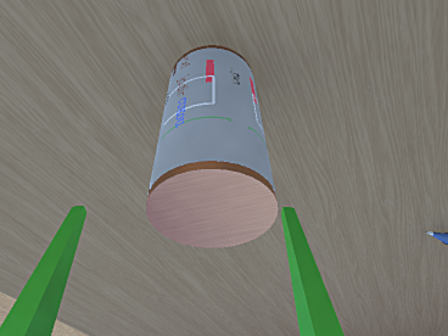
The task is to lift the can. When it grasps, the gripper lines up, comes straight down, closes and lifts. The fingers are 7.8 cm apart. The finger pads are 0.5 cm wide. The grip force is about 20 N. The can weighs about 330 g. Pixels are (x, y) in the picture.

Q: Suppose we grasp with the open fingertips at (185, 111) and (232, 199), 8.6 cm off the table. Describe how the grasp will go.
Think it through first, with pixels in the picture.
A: Way in: clear.
The fingers overlap it by 3.6 cm from their tips.
Width at the pads: 6.5 cm
Once gripped, the pads press on it head-on.
Weight: about 330 g
Center of mass: (211, 134), 0.1 cm horizontally from the middle of where it's gripped
The pads can hold that.
Answer: It's held firmly, and lifts cleanly.
